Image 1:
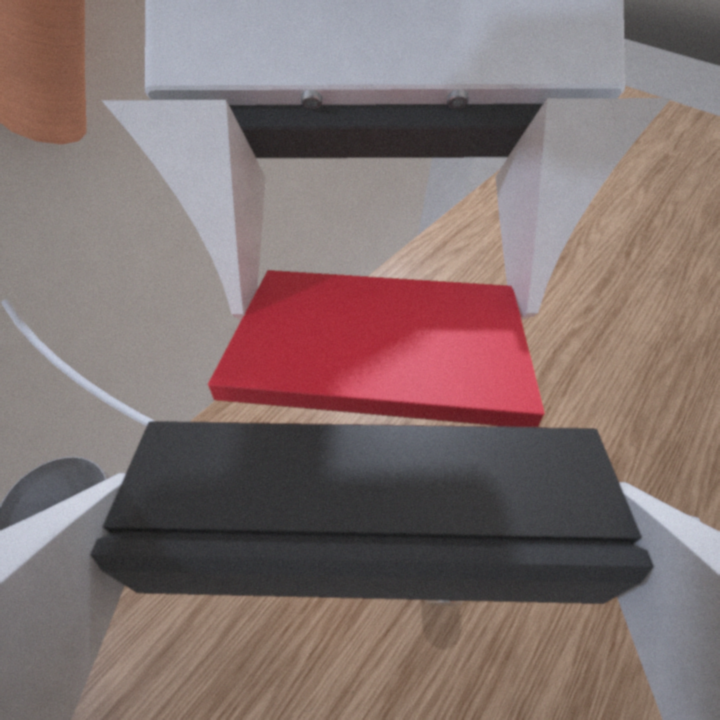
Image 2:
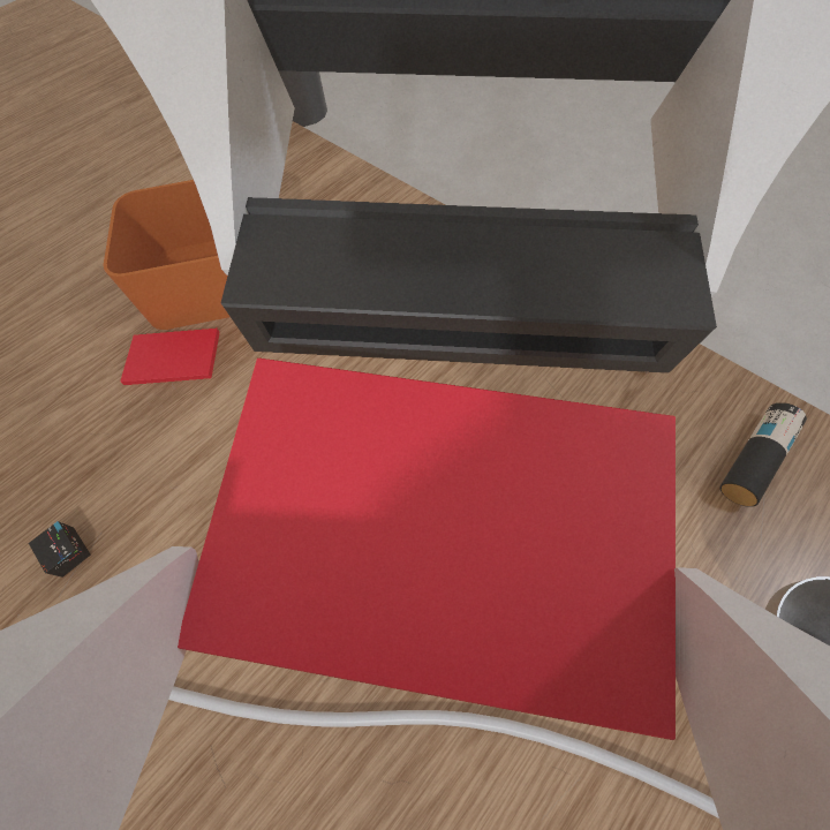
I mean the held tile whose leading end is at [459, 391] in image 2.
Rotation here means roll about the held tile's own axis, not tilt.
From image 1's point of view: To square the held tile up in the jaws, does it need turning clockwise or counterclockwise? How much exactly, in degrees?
0°
